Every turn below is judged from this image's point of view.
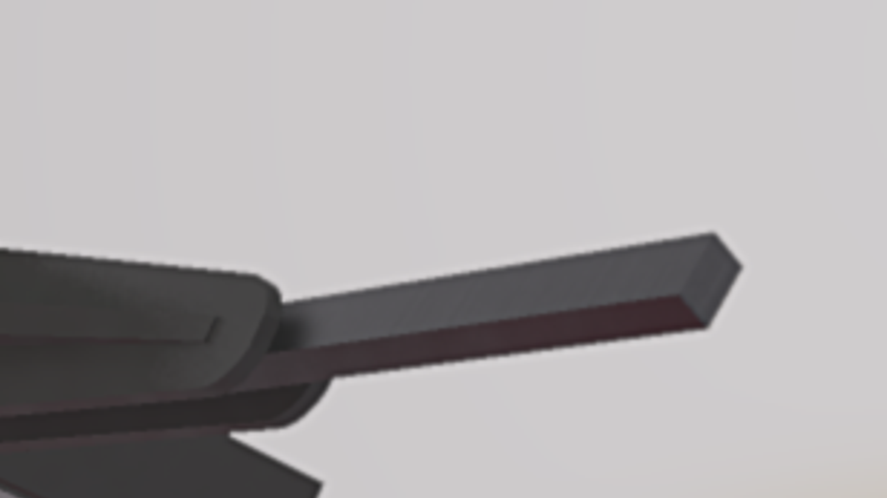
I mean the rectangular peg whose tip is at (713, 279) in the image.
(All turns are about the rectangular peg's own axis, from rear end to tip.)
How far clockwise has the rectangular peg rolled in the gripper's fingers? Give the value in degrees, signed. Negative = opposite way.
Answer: +16
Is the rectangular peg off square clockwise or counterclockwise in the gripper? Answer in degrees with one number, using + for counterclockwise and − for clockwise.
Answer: -16
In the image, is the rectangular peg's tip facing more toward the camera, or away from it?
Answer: toward
